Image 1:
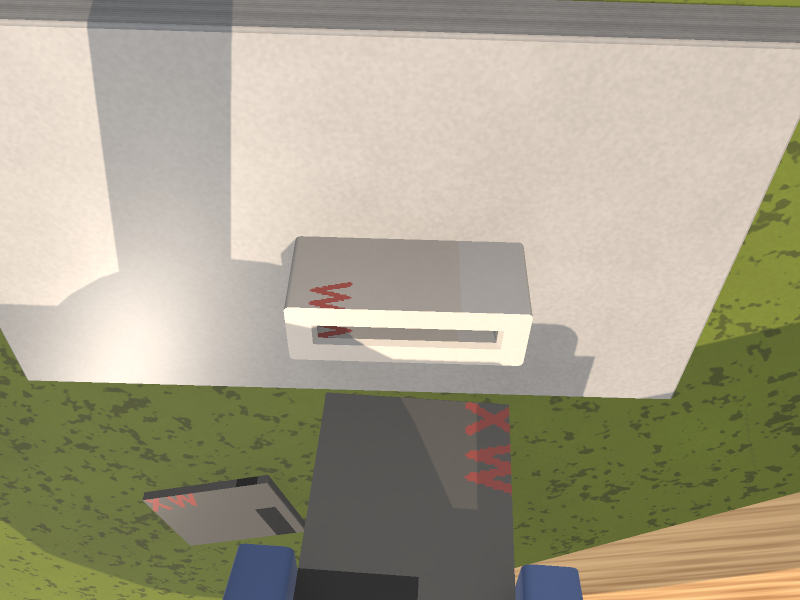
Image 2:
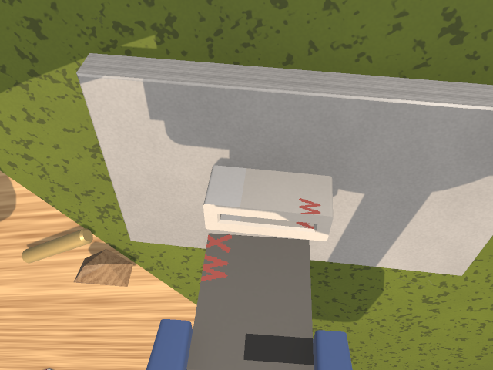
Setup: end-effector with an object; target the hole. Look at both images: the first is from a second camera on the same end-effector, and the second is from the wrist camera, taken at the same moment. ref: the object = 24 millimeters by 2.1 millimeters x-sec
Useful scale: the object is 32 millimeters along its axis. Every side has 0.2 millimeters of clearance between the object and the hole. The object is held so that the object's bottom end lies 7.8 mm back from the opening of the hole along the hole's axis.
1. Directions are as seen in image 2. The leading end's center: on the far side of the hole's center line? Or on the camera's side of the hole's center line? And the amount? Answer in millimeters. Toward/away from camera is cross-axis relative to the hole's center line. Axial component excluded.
3.9 mm to the camera's side
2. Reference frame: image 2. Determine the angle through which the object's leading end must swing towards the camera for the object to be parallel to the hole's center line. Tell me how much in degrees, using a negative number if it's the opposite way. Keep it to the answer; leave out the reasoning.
1
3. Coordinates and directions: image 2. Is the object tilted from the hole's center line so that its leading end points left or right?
Left
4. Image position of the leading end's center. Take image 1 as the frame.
[416, 402]
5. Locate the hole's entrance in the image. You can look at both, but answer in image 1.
[407, 337]
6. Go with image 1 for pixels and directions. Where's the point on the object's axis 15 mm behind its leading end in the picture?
[410, 505]
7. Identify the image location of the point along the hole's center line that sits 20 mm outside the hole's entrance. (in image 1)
[404, 466]
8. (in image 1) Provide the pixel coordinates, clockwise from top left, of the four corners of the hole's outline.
[316, 328], [498, 334], [496, 346], [317, 341]
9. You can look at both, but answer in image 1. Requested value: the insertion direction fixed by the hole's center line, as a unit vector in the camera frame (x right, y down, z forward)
[0.02, -0.73, 0.68]
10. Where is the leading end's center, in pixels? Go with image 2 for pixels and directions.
[258, 238]
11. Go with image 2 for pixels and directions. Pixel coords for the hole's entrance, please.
[266, 223]
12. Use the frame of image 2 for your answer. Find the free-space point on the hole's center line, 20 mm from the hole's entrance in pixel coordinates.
[259, 293]
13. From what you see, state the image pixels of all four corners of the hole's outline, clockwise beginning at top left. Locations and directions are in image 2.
[219, 215], [314, 224], [313, 230], [220, 221]
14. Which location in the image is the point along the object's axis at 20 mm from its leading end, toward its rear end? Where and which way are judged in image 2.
[253, 317]
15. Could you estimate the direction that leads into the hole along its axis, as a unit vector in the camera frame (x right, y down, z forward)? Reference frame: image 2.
[0.11, -0.74, 0.67]
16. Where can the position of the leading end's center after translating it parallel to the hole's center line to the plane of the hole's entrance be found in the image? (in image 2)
[261, 213]
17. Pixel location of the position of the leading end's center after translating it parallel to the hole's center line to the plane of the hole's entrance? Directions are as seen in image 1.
[417, 356]
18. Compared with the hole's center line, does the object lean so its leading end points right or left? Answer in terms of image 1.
Right
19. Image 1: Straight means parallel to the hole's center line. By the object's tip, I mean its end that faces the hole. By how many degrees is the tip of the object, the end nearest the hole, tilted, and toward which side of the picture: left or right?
3° to the right
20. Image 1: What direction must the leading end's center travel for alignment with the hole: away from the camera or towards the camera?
Towards
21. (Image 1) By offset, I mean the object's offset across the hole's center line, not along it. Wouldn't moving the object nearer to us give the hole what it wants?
Yes
